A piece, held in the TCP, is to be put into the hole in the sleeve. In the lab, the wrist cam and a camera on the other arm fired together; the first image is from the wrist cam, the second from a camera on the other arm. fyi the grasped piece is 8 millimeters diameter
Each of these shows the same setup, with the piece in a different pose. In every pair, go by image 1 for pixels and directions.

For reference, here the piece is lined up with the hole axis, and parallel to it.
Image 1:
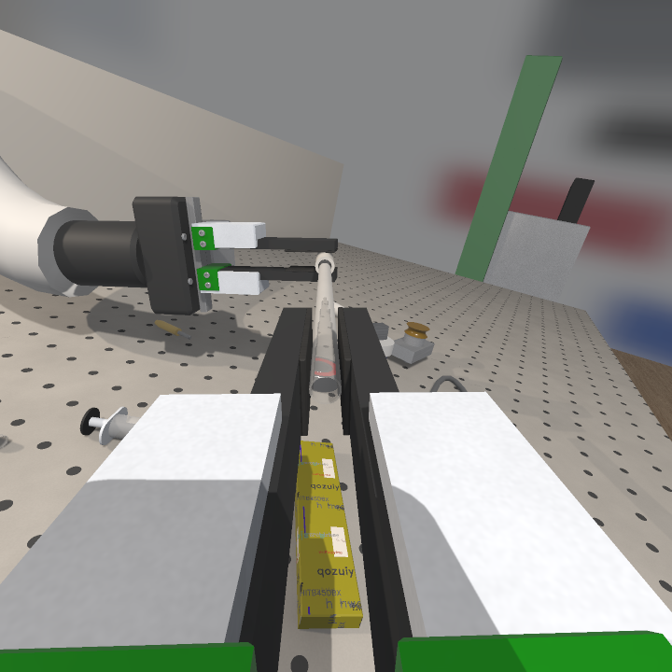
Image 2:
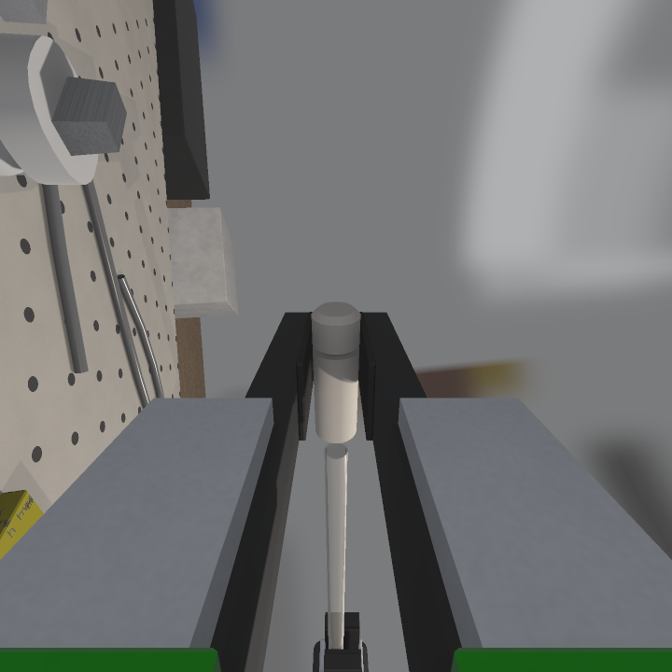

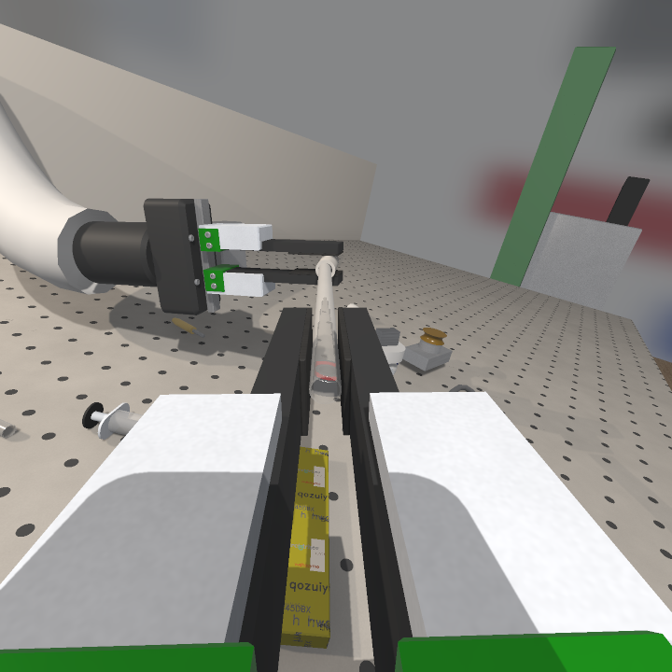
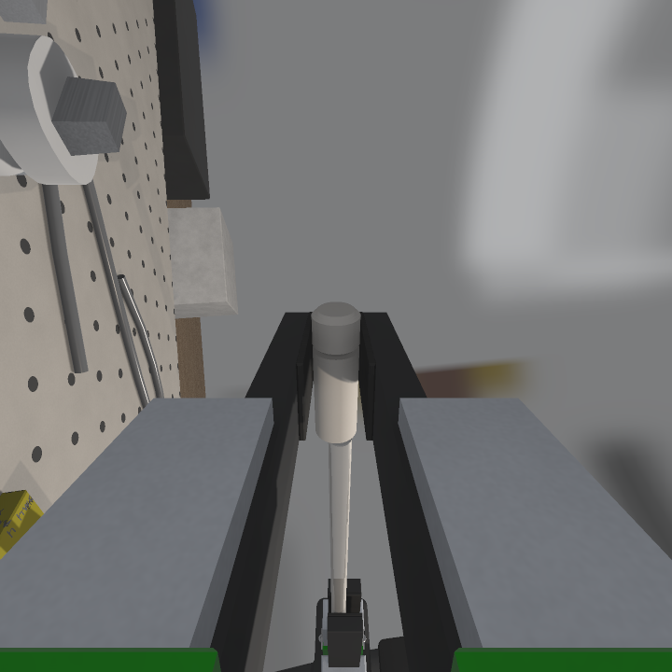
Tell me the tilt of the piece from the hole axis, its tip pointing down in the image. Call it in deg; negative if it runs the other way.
0.0
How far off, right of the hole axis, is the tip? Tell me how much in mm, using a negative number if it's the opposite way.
0

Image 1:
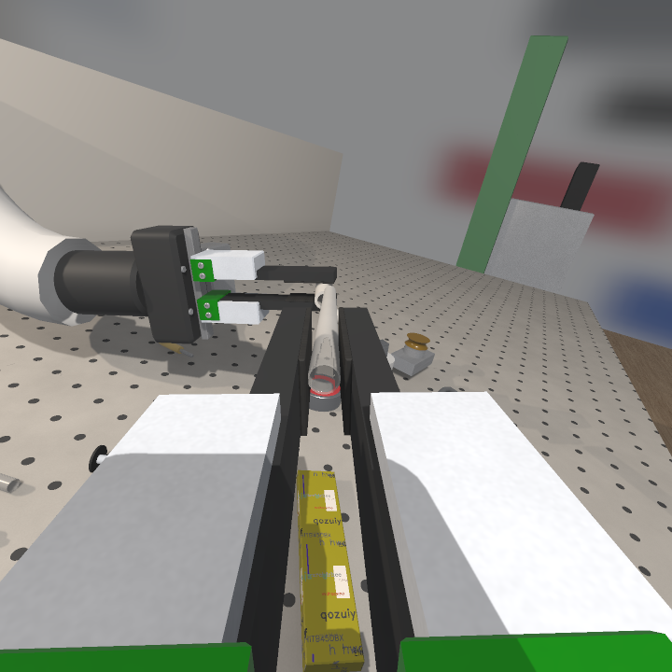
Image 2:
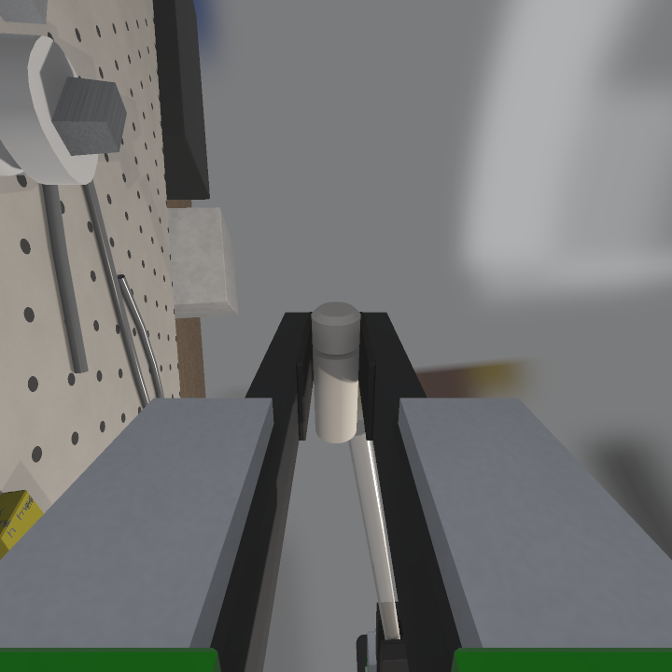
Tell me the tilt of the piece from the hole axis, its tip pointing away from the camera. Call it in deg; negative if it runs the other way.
8.9
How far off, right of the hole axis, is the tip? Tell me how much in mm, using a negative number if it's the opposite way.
4
